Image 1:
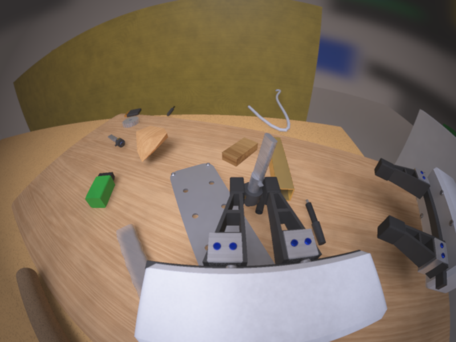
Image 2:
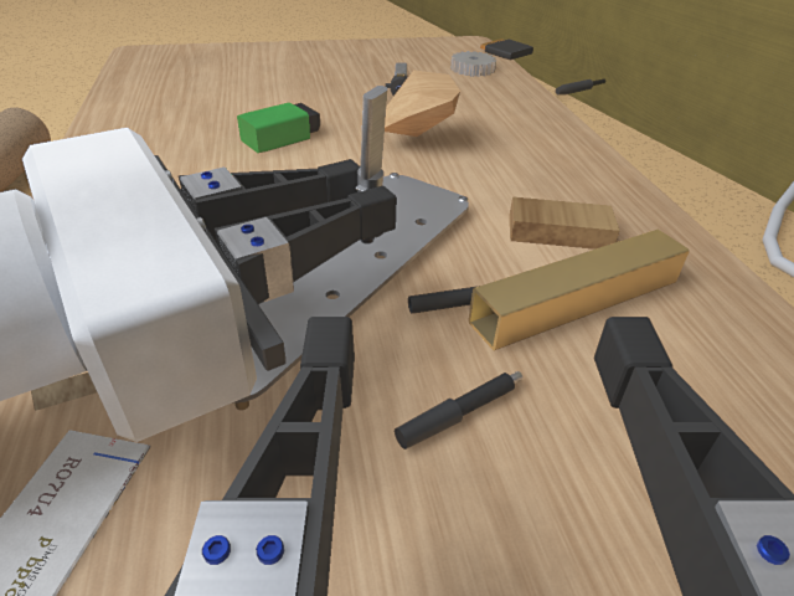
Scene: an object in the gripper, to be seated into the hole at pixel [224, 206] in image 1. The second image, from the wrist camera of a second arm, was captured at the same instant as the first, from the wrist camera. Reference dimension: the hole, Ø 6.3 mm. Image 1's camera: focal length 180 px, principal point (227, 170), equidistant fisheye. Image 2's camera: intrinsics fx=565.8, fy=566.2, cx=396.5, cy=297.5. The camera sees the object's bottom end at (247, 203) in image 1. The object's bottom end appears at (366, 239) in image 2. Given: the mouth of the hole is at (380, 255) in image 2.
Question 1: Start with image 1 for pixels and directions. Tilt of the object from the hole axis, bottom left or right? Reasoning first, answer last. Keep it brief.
Bottom at (247, 203)
50 mm back along its center line: (264, 156)
If it were straight, that would be at (253, 154)
The difference has a component of 11.1 px right
At about 1.56 px/mm, that's 11.1 / 1.56 = 7.1 mm
Its tail end leans asin(7.1 / 50) = 8° that way, so its bottom points left
Answer: left
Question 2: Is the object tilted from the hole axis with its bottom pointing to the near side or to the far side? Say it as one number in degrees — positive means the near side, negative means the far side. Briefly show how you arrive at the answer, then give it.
Bottom at (247, 203)
50 mm back along its center line: (264, 156)
If it were straight, that would be at (253, 154)
The difference has a component of 0.9 px to the near side
At about 0.92 px/mm, that's 0.9 / 0.92 = 1.0 mm
Its tail end leans asin(1.0 / 50) = 1° that way, so its bottom points to the far side
Answer: -1
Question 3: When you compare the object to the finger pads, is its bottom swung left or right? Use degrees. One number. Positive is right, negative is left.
-8
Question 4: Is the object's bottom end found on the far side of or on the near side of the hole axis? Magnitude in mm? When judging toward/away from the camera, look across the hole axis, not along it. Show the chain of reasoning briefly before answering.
Image 1: bottom at (247, 203), hole at (224, 206)
Image 2: bottom at (366, 239), hole at (380, 255)
Let g be the gap along the axis, d the offset away from image 1's camera, and s the offset to the right in image 1
s ≈ 21.2 mm
In image 1 it looks 1.2 mm out along the axis: 0.62 g + 0.78 d - 0.07 s = 1.2
In image 2 it looks -5.8 mm across the axis (right is positive): 0.88 d + 0.47 s = -5.8
Solving: g = 26.9 mm, d = -17.9 mm
Answer: 17.9 mm to the near side
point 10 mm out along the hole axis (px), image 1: (224, 199)
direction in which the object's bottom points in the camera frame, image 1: [-0.14, 0.73, 0.67]
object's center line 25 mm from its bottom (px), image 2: (369, 189)
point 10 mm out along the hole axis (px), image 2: (381, 237)
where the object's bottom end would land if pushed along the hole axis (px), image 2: (367, 290)
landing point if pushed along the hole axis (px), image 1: (245, 221)
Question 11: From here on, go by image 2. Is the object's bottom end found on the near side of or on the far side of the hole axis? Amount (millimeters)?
27.0 mm to the near side
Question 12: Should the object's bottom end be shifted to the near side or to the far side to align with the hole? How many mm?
27.0 mm to the far side
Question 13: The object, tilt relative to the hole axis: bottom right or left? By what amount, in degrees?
3° left
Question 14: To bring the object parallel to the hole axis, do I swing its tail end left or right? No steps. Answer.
left
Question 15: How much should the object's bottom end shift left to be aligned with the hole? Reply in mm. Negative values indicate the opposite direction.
-6.1
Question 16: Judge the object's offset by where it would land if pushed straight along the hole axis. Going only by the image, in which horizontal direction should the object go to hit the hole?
Rightward
